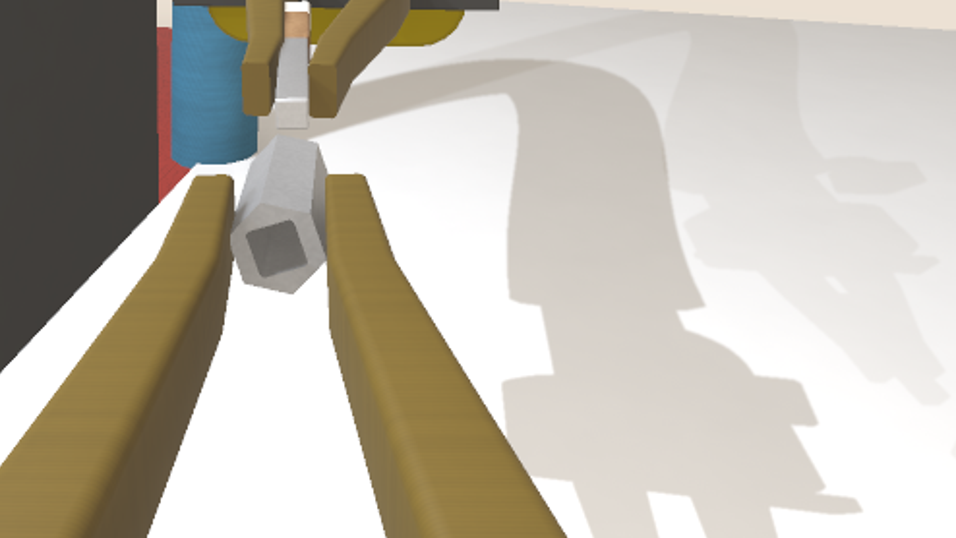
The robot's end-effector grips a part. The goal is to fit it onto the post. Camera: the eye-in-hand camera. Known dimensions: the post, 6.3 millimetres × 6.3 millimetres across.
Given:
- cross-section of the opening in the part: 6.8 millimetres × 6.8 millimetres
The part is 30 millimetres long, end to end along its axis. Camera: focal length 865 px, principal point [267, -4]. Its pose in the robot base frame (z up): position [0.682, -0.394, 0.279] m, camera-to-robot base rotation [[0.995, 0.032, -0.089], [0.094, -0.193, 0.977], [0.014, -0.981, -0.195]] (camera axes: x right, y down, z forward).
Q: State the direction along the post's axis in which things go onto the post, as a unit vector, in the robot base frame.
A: [-0.05, 1.00, 0.05]

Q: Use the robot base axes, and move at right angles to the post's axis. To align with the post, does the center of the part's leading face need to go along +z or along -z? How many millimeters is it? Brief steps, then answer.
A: Move right ≈ -0.1 mm, along [1.00, 0.05, -0.02]
Move to the far side ≈ -1.6 mm, along [-0.02, 0.05, -1.00]
z: -0.1 × -0.02 + -1.6 × -1.0 = 1.6 mm
=> 1.6 mm +z

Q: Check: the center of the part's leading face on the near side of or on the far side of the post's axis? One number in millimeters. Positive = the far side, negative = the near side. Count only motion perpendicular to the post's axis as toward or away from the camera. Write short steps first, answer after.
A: Leading end at [290, 170], post at [292, 114]
Gap along the axis ≈ 20.6 mm
Pushed straight on, it lands at [292, 122]
Its miss has a component of 8.0 px to the far side
Scale that way ≈ 4.94 px/mm
Offset = 8.0 / 4.94 = 1.6 mm
=> 1.6

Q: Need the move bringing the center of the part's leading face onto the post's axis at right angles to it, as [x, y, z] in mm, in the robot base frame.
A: [-0.1, -0.1, 1.6]

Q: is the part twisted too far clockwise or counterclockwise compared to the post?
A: counterclockwise

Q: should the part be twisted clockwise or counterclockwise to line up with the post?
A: clockwise

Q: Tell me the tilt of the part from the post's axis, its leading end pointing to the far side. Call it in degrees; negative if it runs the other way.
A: 6

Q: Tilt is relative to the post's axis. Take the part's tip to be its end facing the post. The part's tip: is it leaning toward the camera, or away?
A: away

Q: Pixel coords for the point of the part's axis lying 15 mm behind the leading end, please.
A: [284, 205]

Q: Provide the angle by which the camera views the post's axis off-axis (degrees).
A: 22

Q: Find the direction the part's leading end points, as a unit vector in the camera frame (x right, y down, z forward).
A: [0.09, -0.15, 0.98]

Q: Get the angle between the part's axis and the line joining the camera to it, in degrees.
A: 20

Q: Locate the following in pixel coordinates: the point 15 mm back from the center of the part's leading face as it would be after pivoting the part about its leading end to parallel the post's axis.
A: [289, 215]
